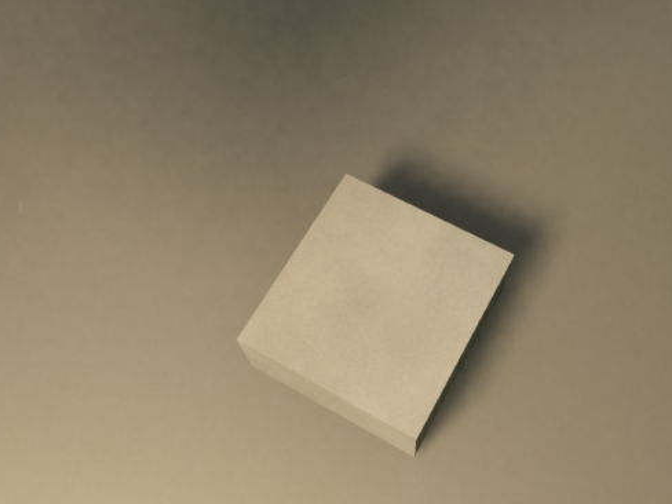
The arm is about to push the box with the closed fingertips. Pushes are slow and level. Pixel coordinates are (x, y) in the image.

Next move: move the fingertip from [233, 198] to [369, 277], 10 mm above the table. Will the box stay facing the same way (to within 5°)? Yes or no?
No
